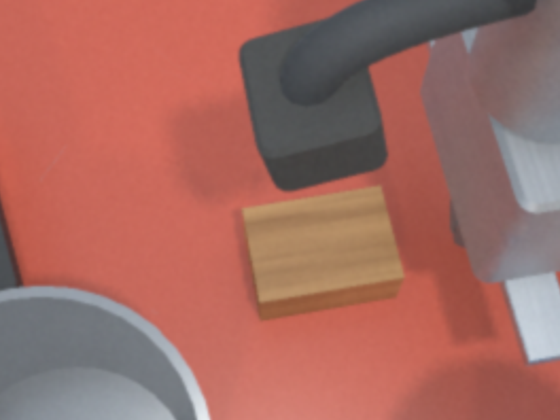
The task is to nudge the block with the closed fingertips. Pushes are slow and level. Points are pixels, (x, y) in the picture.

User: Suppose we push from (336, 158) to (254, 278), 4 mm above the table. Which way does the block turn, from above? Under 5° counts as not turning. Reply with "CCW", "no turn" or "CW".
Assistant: CCW
